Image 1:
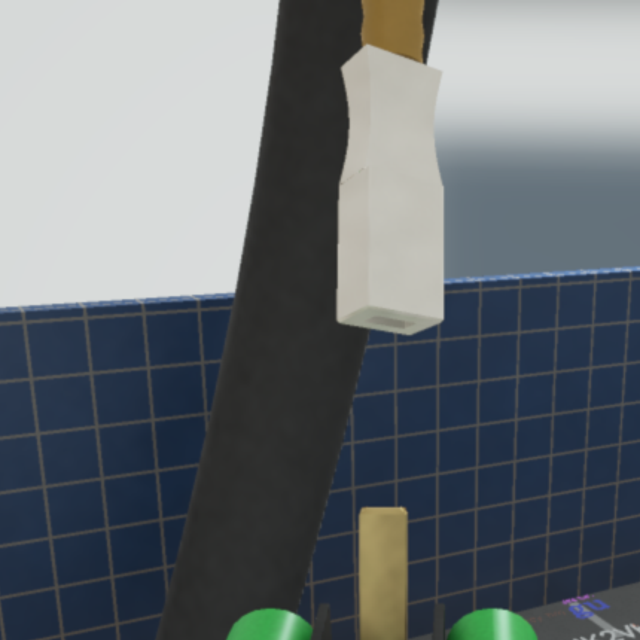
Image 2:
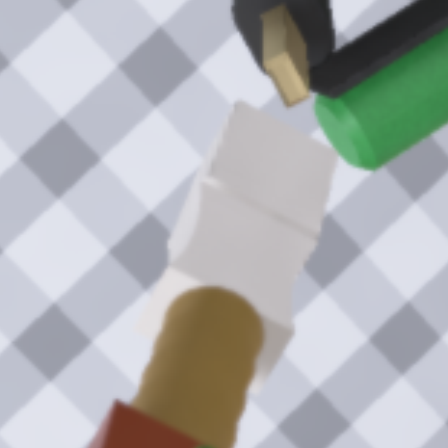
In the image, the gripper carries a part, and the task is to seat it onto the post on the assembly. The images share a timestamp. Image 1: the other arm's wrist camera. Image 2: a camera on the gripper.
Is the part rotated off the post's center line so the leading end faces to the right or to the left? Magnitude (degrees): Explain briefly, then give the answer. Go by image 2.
Leading end at (269, 158)
50 mm back along its center line: (176, 443)
If it were straight, that would be at (274, 399)
The difference has a component of 100.8 px to the left
At about 14.2 px/mm, that's 100.8 / 14.2 = 7.1 mm
Its tail end leans asin(7.1 / 50) = 8° that way, so its leading end points to the right
Answer: 8° right
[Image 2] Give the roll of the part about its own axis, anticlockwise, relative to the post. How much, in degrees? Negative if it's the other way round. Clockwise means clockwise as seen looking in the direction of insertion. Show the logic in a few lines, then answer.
Across its leading end, its midline runs from (218, 131) to (321, 185)
Matched to the post, that would run from (242, 109) to (296, 206)
So it's rolled about 35° anticlockwise
Answer: +35
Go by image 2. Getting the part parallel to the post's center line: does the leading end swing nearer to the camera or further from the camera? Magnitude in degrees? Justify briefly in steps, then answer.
If it were straight, the part would be seen about 20° from end-on
It's seen about 25° from end-on
Its tail end leans 25 - 20 = 5° further from the camera, so its leading end points nearer to the camera
Answer: 5° further
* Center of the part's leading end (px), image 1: (390, 322)
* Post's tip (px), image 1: (383, 507)
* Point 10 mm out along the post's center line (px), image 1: (383, 425)
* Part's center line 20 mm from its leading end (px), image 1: (391, 169)
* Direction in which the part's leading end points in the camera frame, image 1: [0.00, 0.99, -0.14]
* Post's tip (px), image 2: (286, 82)
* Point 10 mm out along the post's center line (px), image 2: (288, 112)
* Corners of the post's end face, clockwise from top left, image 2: (265, 66), (285, 56), (308, 98), (287, 108)
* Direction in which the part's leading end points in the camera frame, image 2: [0.14, -0.41, 0.90]
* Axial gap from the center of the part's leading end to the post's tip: 22.8 mm
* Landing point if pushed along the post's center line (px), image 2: (268, 85)
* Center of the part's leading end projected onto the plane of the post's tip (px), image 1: (390, 506)
